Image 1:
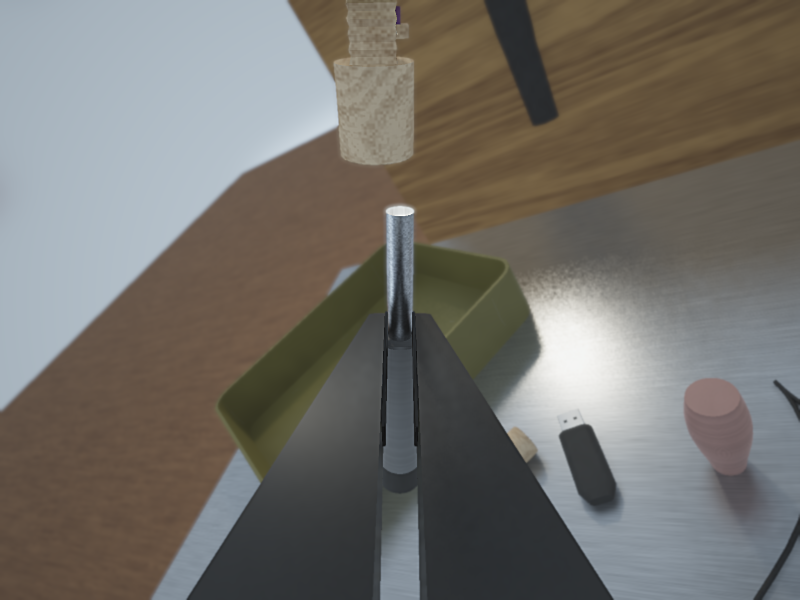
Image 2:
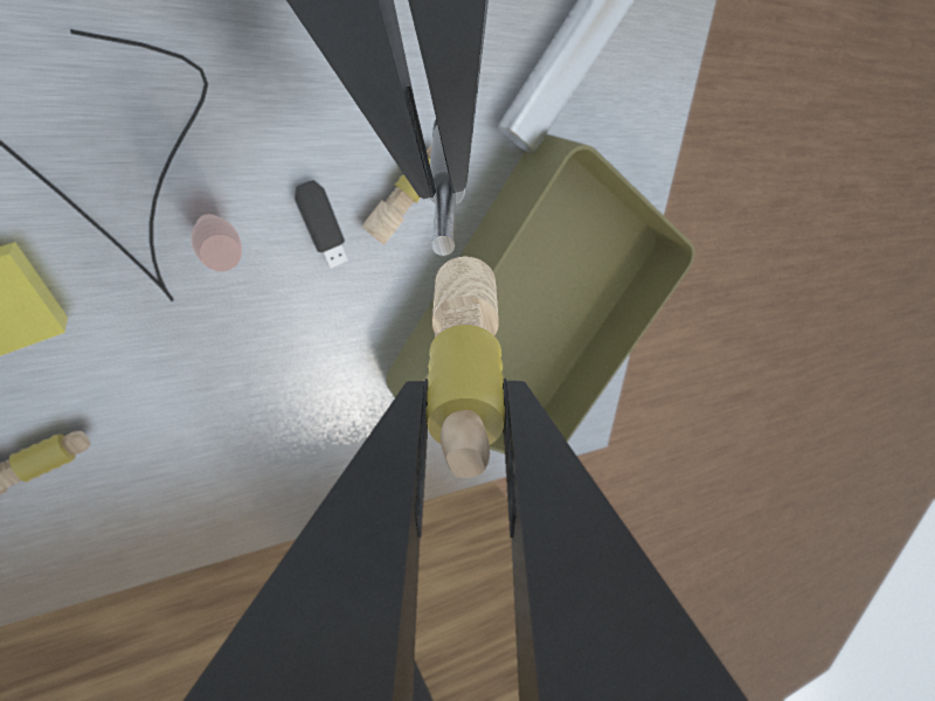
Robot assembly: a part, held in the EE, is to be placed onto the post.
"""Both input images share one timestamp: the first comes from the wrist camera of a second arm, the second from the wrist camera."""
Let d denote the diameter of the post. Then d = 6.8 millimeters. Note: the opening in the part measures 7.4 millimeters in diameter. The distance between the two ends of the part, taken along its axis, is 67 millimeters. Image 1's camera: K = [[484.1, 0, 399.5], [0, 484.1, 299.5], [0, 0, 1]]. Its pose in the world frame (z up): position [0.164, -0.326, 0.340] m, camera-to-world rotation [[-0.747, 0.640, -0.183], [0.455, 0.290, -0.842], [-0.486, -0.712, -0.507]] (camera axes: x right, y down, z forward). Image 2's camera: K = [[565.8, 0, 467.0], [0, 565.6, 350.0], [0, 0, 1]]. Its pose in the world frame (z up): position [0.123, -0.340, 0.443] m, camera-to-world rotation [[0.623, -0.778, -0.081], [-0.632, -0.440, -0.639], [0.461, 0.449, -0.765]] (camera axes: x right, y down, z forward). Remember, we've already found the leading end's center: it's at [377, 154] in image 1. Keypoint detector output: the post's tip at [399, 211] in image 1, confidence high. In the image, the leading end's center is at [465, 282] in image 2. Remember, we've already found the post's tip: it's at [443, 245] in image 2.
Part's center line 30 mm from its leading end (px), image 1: [371, 7]
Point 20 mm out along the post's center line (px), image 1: [399, 123]
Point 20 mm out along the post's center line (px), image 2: [441, 284]
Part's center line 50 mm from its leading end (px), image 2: [465, 404]
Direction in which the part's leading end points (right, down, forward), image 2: [0.00, -0.63, 0.77]
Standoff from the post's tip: 12 mm
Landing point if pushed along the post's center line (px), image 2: [465, 259]
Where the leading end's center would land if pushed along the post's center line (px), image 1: [378, 202]

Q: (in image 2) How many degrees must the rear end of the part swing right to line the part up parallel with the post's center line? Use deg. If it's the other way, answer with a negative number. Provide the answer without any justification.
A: 0

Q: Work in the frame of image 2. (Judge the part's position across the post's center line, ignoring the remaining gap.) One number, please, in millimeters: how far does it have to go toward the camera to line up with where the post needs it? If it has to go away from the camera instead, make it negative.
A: +5 mm

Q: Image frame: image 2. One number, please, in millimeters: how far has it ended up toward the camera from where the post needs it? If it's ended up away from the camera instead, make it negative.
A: -5 mm

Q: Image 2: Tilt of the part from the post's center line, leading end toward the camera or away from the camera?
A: Away

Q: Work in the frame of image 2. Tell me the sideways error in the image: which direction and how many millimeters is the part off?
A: Right, 7 mm

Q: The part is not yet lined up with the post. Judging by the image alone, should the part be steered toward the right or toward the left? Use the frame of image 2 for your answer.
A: Toward the left

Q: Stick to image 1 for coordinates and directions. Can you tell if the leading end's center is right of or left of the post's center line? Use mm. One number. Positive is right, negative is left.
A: -5

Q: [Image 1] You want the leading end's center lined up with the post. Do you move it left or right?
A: Right
